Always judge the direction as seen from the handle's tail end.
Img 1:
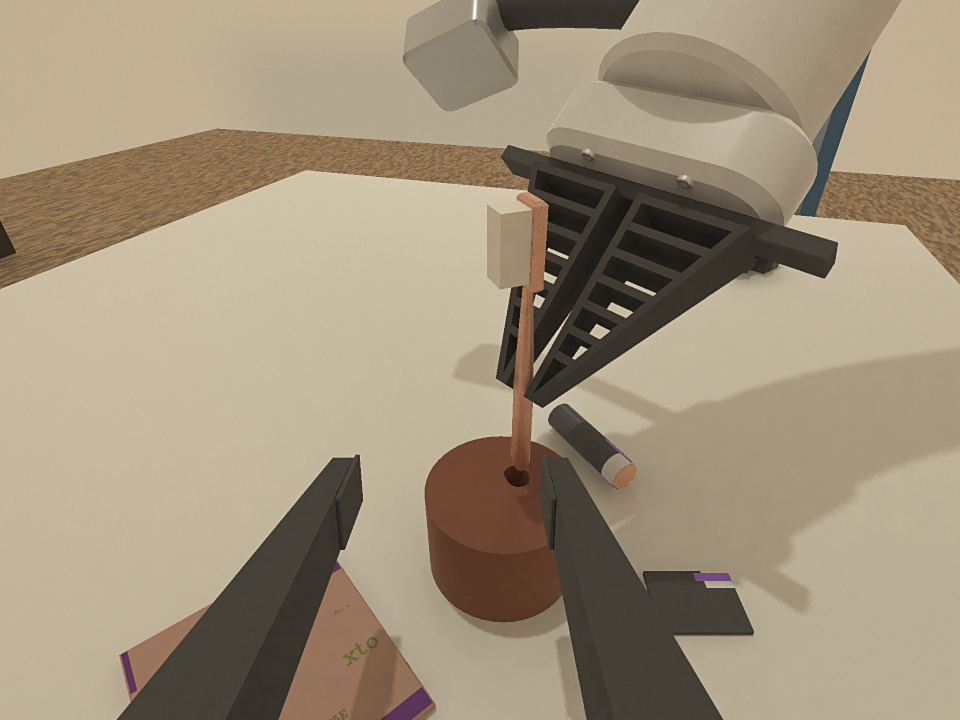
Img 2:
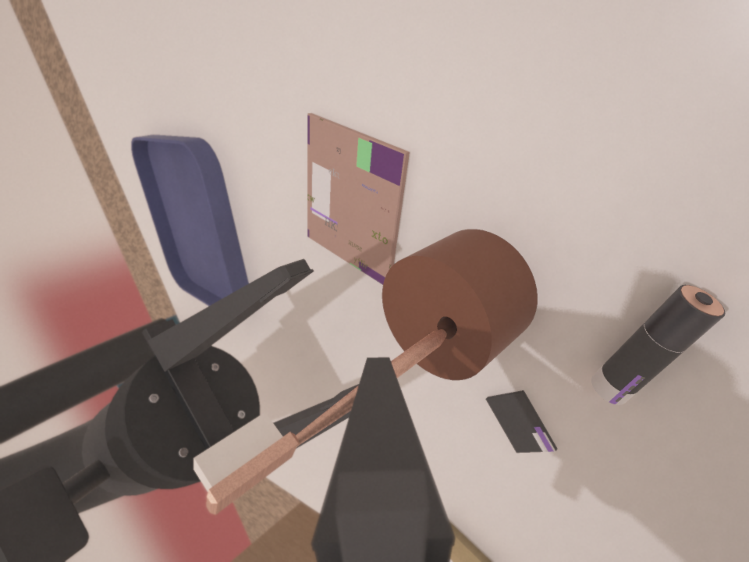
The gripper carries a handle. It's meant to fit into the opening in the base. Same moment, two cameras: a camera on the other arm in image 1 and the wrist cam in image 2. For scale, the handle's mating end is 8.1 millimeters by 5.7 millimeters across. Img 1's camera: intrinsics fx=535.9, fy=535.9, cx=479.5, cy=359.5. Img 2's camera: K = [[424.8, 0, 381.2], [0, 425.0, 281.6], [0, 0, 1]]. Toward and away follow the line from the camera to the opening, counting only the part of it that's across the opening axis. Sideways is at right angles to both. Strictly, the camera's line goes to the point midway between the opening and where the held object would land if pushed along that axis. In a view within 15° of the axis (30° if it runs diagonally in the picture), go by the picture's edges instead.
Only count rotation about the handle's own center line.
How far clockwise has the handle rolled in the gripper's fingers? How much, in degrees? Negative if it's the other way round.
23
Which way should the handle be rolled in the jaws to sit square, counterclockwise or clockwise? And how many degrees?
Counterclockwise, 23°
